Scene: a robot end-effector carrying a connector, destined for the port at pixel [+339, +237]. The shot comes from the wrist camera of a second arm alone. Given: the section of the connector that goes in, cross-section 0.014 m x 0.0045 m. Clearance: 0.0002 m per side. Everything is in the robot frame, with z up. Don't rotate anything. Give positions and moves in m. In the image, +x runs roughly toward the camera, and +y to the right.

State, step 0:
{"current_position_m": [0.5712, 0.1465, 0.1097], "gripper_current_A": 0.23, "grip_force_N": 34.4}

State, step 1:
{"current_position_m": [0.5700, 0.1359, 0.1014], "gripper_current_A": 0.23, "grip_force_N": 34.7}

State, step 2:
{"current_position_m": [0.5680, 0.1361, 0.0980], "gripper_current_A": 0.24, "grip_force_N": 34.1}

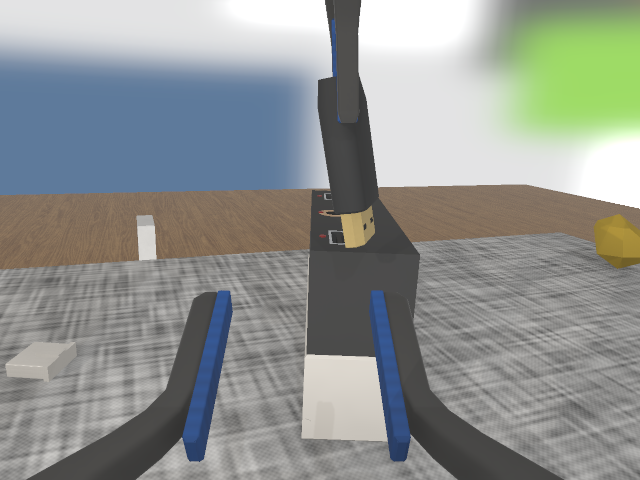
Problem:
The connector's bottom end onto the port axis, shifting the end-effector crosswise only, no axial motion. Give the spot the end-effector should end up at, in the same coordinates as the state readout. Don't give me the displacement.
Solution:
[0.5435, 0.1318, 0.0980]

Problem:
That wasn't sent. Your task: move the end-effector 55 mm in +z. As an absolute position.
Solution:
[0.5680, 0.1361, 0.1530]

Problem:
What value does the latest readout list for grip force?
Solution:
34.1 N
